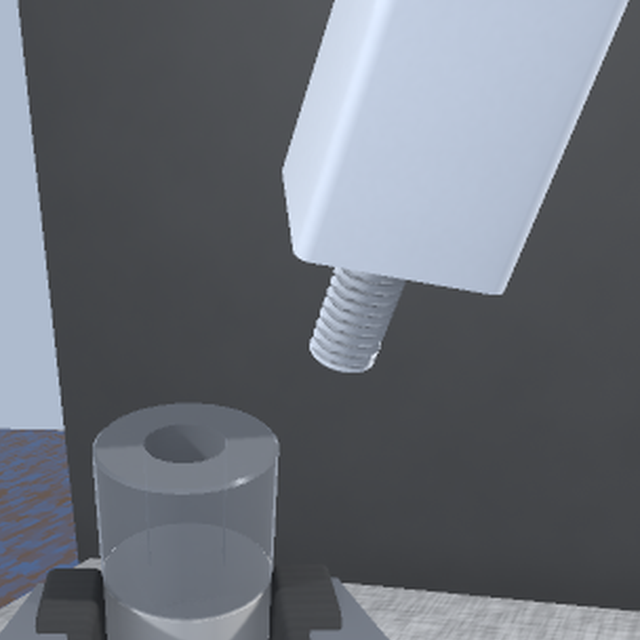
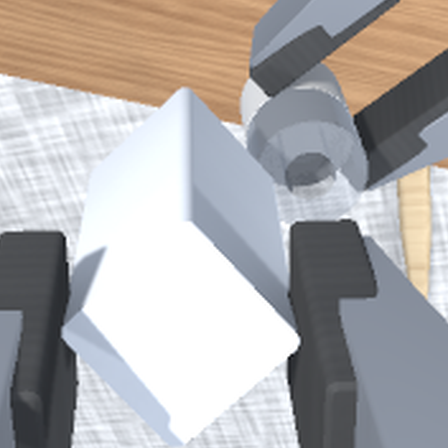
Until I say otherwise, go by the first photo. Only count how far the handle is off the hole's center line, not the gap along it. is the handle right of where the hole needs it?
yes

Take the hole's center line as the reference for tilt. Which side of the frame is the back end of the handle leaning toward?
Right

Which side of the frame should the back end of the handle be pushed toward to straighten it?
Left

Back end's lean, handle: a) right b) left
a

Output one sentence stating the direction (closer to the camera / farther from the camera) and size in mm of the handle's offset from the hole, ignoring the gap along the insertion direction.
The handle is 15.4 mm farther from the camera.

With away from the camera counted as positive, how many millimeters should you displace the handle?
-15.4 mm

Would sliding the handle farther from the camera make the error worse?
Yes

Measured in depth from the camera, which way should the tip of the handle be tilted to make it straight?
Toward the camera

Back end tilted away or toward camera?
toward
